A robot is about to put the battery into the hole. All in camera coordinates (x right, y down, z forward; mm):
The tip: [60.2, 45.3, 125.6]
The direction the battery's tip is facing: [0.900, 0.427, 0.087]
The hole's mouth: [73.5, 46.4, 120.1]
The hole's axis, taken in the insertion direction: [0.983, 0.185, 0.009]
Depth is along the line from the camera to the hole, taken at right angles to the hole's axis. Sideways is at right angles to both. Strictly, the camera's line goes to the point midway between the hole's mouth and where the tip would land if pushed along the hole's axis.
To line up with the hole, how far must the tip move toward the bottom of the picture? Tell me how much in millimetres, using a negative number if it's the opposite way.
0.1
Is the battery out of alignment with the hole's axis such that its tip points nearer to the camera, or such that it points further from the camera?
further
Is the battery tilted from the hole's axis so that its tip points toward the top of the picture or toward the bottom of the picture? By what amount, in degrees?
down, 12.9°
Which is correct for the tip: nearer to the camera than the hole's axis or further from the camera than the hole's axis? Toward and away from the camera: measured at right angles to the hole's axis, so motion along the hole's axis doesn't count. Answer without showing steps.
further
